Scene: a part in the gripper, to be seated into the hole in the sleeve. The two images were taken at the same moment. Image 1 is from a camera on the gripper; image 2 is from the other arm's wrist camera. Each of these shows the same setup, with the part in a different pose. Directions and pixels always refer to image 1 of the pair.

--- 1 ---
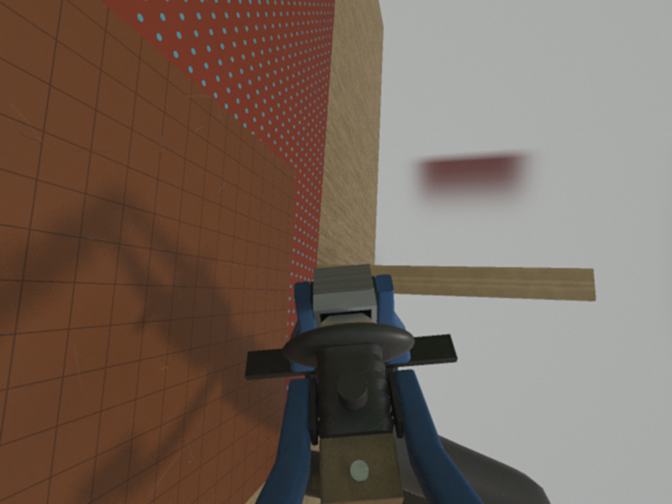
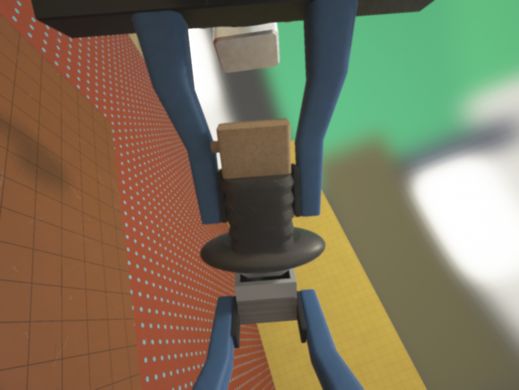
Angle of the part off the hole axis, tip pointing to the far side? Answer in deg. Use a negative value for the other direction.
0
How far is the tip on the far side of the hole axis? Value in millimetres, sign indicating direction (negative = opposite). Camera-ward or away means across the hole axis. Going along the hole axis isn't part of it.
0
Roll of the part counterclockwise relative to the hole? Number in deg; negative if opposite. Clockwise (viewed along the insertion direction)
0
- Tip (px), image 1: (346, 319)
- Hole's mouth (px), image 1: (346, 319)
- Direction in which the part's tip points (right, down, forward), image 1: [-0.05, -0.70, 0.71]

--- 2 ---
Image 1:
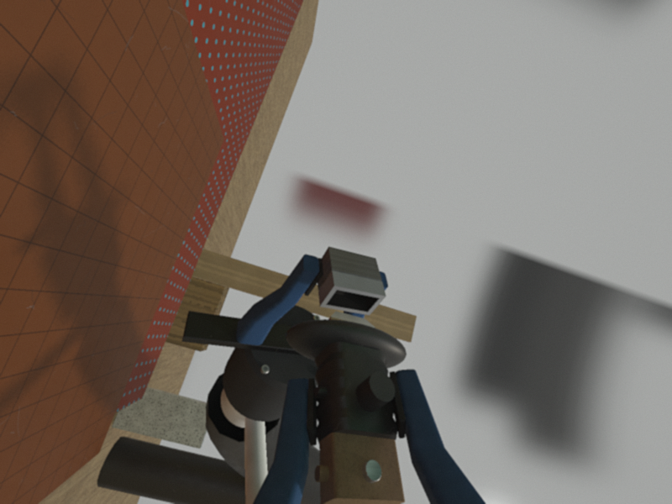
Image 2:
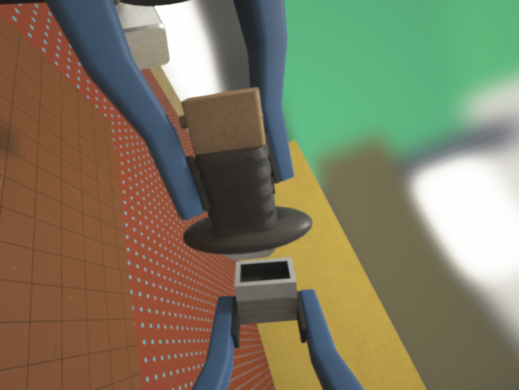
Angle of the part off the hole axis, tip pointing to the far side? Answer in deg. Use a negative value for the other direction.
2
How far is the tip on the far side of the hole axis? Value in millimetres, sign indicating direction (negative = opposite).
-3
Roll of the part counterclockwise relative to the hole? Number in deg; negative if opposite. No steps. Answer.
-2
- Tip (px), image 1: (346, 319)
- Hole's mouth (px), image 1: (353, 301)
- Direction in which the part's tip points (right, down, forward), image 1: [-0.05, -0.70, 0.71]

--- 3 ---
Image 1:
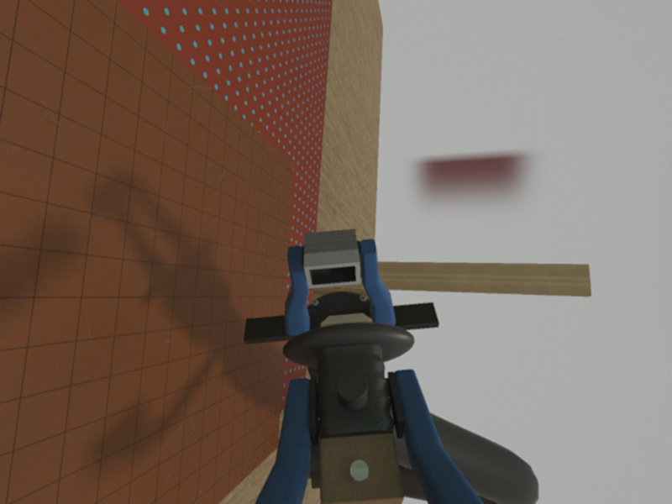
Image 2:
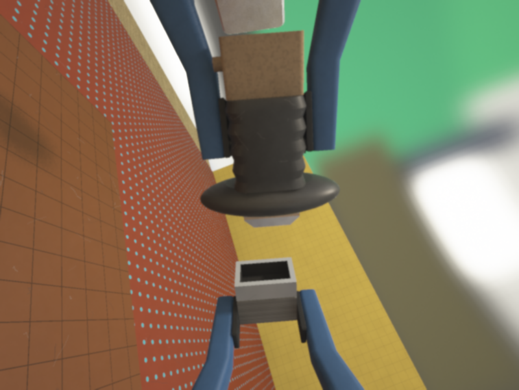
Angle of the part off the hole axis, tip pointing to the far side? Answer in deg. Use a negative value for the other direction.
0
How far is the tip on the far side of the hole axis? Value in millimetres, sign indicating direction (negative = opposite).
0
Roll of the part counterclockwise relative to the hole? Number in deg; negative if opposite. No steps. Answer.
0
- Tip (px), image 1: (346, 319)
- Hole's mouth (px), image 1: (333, 275)
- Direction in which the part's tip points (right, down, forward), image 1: [-0.05, -0.70, 0.71]

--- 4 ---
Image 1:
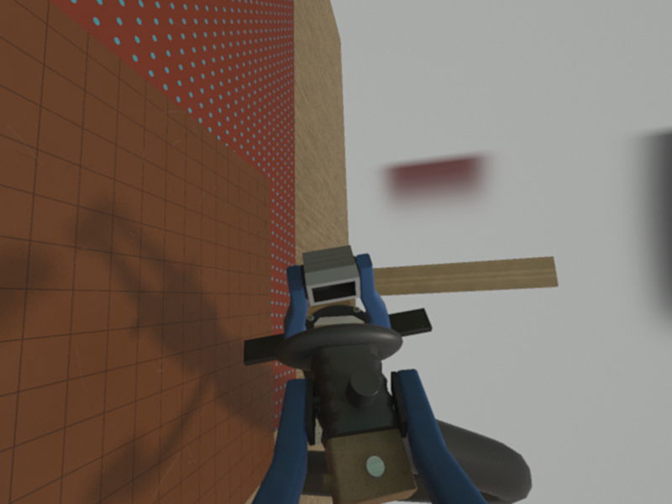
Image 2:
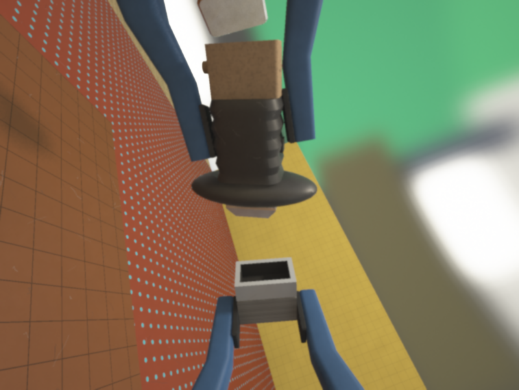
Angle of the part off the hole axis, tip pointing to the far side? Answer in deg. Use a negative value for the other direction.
0
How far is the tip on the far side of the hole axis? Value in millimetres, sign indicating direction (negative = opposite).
-10
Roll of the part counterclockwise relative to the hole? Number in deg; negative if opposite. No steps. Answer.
-13
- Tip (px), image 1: (335, 321)
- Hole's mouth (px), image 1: (334, 292)
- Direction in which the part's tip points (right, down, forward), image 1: [-0.19, -0.67, 0.72]

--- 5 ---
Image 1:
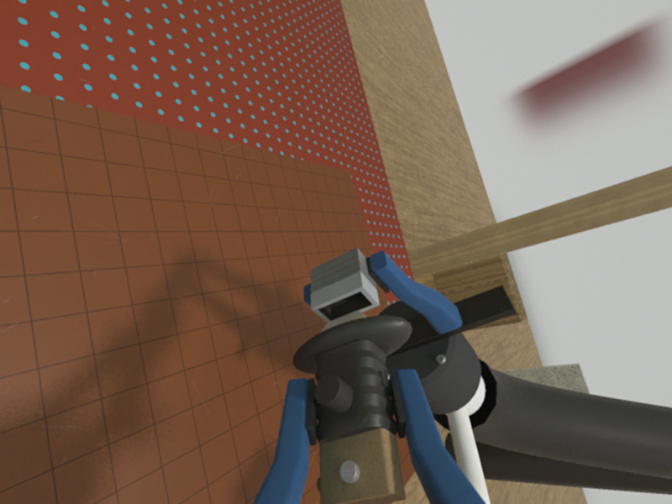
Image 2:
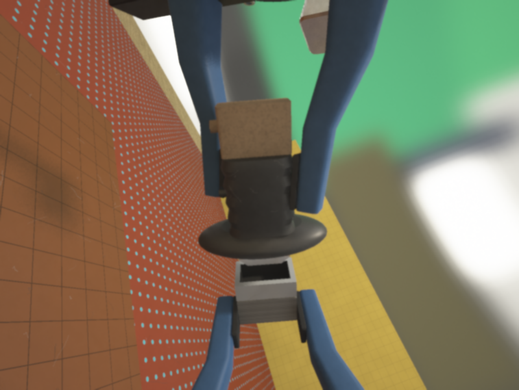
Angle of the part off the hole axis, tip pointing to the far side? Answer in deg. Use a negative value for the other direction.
1
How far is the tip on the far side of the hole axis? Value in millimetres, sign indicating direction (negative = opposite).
0
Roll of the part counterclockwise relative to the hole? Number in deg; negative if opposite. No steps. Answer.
0
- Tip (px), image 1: (347, 320)
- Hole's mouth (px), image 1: (345, 307)
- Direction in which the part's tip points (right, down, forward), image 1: [-0.05, -0.69, 0.72]

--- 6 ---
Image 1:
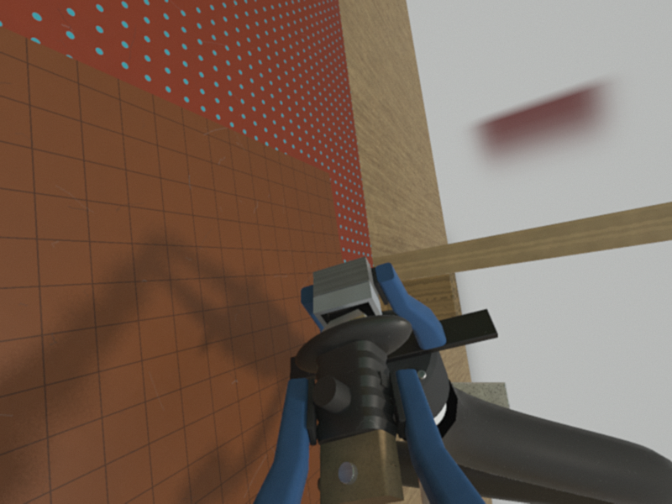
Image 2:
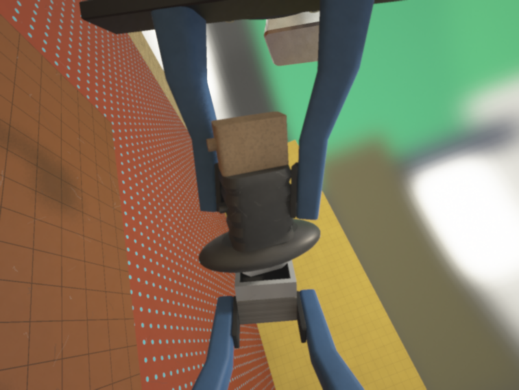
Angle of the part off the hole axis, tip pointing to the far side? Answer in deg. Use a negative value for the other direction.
0
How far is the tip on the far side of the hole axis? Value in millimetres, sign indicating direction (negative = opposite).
0
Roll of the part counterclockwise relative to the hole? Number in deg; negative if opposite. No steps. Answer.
14
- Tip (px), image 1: (348, 319)
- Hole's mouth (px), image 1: (348, 315)
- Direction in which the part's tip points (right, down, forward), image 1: [-0.03, -0.71, 0.71]
